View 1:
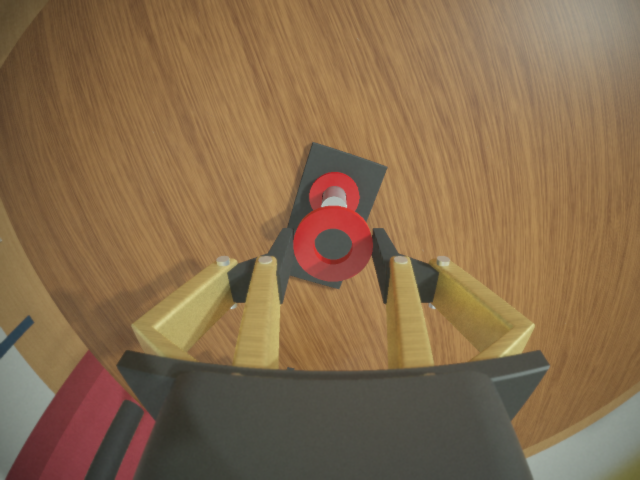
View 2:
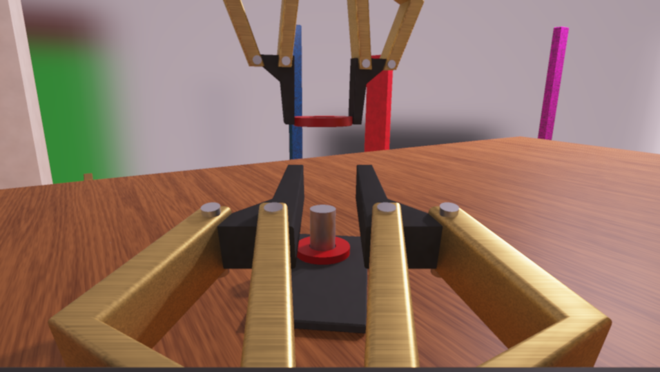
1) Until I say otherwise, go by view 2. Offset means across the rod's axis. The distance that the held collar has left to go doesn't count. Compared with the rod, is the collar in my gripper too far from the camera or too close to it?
It's too far from the camera.

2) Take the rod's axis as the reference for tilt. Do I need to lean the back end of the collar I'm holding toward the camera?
Yes.
